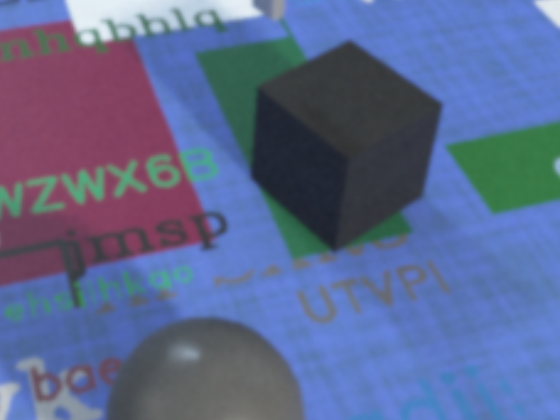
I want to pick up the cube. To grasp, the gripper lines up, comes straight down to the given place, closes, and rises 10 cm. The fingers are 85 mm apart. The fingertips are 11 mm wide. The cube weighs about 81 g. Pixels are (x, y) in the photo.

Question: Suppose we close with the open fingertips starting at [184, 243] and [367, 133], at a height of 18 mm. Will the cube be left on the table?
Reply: Yes.
